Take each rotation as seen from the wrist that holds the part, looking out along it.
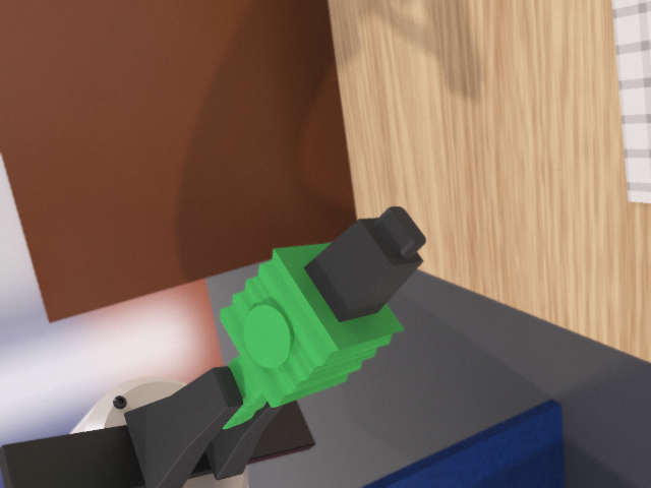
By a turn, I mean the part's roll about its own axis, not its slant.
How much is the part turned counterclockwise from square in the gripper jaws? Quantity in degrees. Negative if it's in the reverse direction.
-8
